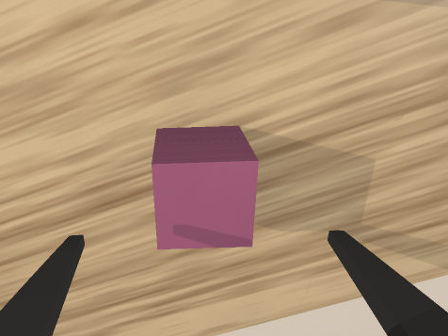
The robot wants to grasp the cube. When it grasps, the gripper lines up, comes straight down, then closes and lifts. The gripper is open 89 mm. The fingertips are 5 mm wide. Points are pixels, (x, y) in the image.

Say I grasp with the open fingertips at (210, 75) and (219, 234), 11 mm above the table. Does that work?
Yes
